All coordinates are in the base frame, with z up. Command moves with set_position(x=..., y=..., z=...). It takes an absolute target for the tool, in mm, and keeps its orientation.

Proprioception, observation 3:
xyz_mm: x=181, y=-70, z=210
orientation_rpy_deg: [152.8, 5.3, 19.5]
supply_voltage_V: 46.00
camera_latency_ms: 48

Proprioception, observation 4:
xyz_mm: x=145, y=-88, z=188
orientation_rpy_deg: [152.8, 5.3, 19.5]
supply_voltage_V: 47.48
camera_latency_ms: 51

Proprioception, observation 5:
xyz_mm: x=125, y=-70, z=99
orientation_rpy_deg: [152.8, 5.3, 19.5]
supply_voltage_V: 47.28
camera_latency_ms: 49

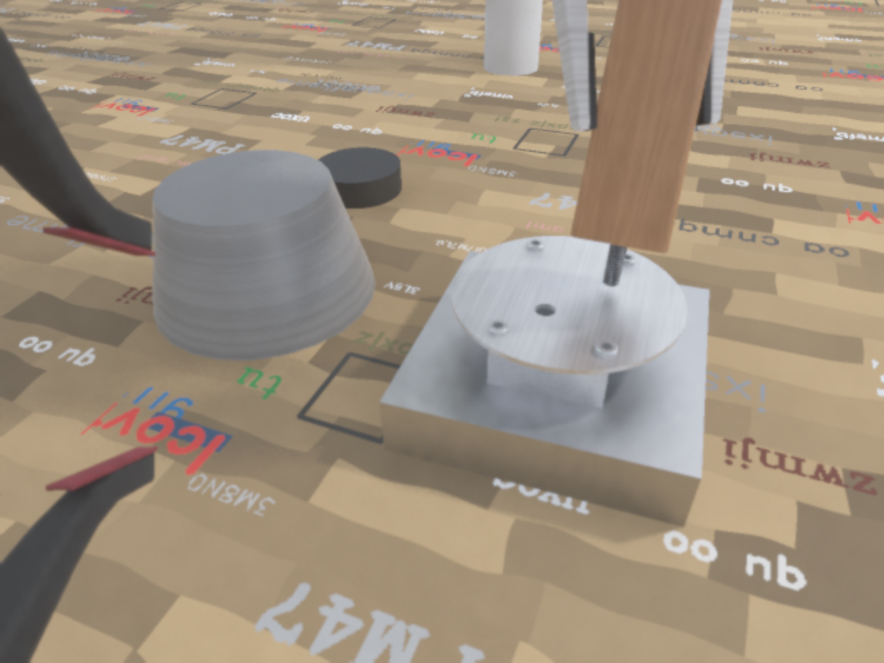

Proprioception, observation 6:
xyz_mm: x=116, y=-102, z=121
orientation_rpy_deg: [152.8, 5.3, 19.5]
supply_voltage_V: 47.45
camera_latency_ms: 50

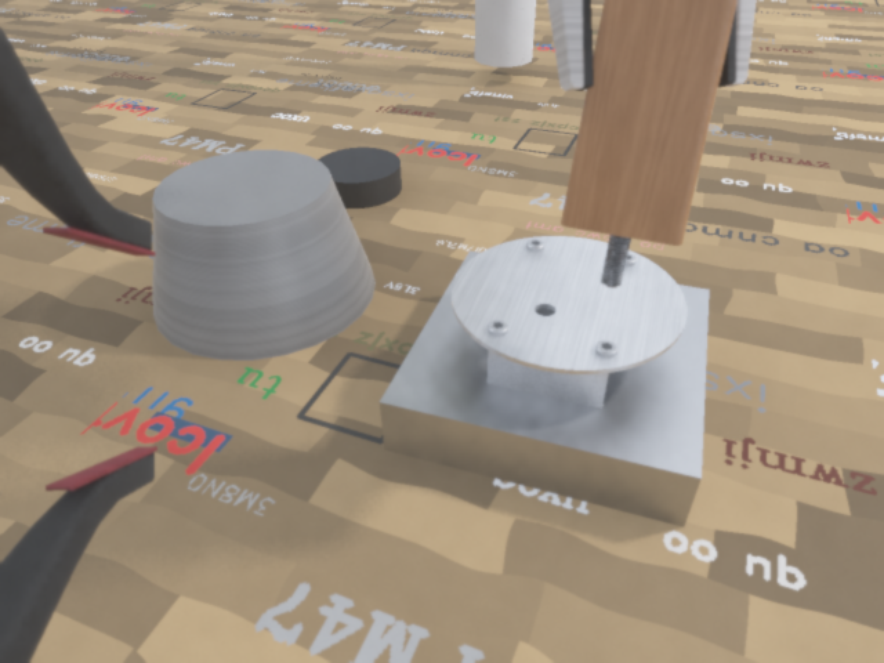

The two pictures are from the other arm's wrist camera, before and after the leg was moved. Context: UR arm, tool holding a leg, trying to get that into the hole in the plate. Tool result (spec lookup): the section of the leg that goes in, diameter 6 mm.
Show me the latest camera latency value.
50 ms

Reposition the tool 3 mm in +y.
set_position(x=116, y=-99, z=121)

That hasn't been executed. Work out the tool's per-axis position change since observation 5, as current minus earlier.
x=-9, y=-32, z=22

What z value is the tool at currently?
121
